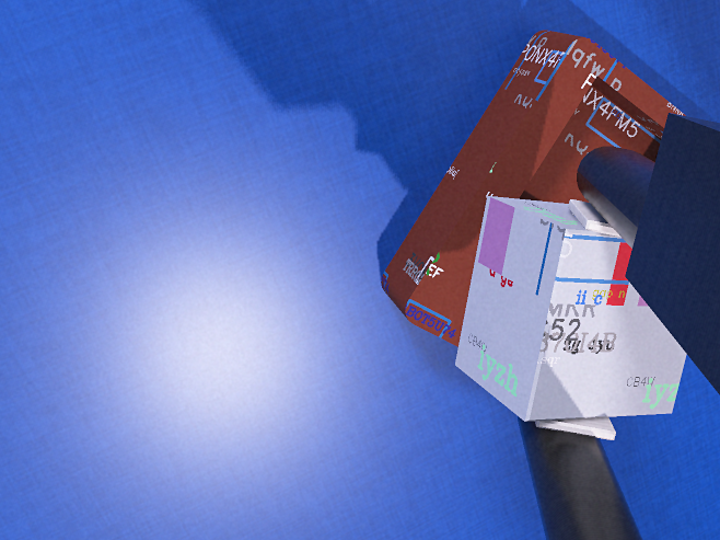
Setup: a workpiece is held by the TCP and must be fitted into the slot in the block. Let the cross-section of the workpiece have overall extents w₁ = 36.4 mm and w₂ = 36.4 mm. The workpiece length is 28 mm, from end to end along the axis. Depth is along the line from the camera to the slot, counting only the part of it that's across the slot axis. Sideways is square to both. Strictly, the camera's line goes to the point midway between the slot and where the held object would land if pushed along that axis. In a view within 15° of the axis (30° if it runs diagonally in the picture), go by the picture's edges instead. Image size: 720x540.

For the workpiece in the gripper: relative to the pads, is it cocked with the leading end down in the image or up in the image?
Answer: down

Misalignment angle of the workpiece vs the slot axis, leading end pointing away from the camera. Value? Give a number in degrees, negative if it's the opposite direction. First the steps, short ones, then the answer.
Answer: Leading end at x=541, y=284
20 mm back along its center line: x=598, y=315
If it were straight, that would be at x=588, y=320
The difference has a component of 5.8 px away from the camera
At about 4.04 px/mm, that's 5.8 / 4.04 = 1.4 mm
Its rear end leans asin(1.4 / 20) = 4° that way, so its leading end points towards the camera
Answer: -4

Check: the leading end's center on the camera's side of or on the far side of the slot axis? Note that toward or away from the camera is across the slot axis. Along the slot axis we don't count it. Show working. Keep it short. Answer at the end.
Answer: Leading end at x=541, y=284, slot at x=607, y=179
Gap along the axis ≈ 37.9 mm
Pushed straight in, it lands at x=472, y=231
Its miss has a component of 88.9 px towards the camera
Scale that way ≈ 3.23 px/mm
Offset = 88.9 / 3.23 = 27.5 mm
Answer: camera's side

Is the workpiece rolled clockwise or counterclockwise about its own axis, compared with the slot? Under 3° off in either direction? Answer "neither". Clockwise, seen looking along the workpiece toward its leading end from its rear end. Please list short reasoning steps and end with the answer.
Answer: Across its leading end, its midline runs from x=525, y=360 to x=557, y=204
Matched to the slot, that would run from x=500, y=355 to x=581, y=213
So it's rolled about 22° counterclockwise
Answer: counterclockwise

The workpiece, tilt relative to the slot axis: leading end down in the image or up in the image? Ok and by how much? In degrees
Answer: 5° down

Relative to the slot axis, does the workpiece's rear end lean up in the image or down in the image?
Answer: up

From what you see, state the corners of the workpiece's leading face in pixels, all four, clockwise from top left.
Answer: x=487, y=198, x=621, y=211, x=588, y=359, x=456, y=361

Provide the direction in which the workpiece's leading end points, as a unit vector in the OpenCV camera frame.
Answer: [-0.45, -0.26, 0.85]
